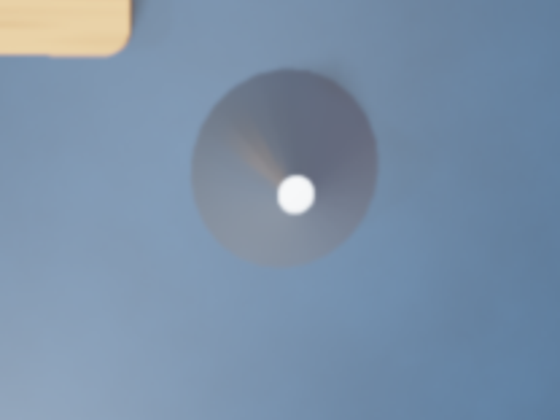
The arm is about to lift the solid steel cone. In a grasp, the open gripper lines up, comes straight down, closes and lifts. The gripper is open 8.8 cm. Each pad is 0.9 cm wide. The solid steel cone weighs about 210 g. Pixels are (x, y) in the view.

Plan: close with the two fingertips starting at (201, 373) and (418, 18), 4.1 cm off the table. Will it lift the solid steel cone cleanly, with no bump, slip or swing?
No.
